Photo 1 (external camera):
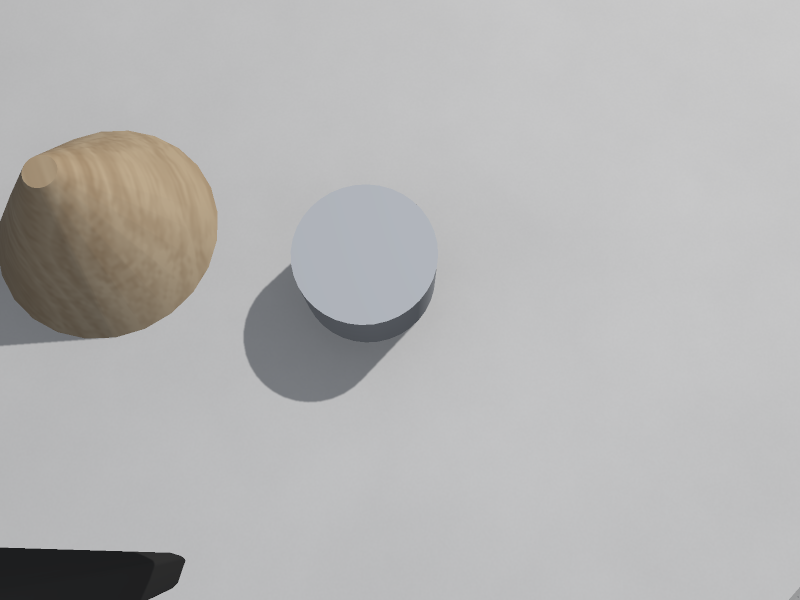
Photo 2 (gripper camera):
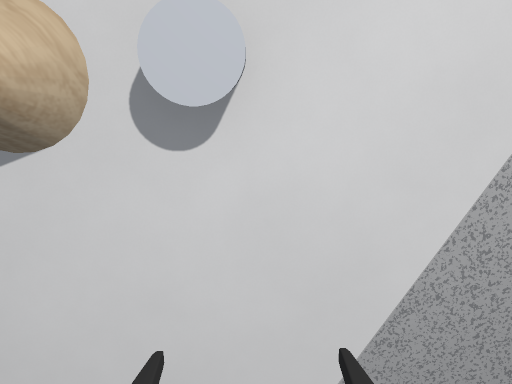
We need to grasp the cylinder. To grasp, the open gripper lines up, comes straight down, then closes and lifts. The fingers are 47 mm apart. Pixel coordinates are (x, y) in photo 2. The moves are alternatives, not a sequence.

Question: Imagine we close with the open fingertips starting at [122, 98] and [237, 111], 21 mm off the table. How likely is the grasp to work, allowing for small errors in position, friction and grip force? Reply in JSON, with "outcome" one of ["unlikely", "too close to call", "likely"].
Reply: {"outcome": "unlikely"}

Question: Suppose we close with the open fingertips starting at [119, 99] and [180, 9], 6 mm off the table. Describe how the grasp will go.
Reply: A finger hits the cylinder on the way in.

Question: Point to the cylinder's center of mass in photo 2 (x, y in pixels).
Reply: [195, 52]

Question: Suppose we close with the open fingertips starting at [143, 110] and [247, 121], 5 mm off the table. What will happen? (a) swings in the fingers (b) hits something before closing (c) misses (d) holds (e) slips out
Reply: c
